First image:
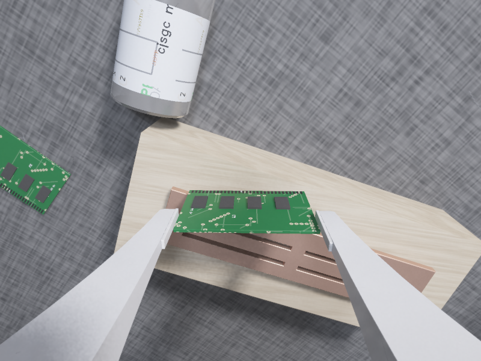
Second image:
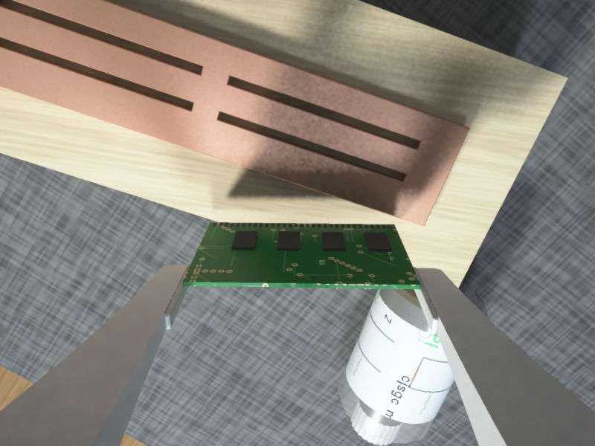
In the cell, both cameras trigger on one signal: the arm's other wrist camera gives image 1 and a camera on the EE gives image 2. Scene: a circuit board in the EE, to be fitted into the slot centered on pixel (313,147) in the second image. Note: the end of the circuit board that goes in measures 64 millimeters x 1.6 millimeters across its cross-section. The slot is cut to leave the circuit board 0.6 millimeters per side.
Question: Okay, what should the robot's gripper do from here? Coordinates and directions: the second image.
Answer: Roll the circuit board 18° clockwise, as seen from its rear end. Move the circuit board 4.4 mm to the right and 27.1 mm nearer to the camera. Then slide it straight in.
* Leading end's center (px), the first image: [246, 191]
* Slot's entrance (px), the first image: [240, 233]
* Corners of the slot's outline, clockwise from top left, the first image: [188, 214], [292, 246], [290, 250], [186, 219]
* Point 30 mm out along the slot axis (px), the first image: [239, 263]
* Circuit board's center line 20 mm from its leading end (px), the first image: [246, 207]
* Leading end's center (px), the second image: [301, 225]
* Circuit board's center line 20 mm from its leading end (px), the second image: [301, 249]
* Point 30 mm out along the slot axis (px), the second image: [315, 173]
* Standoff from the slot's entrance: 1.1 mm
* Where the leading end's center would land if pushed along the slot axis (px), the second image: [301, 223]
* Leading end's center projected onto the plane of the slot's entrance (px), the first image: [246, 191]
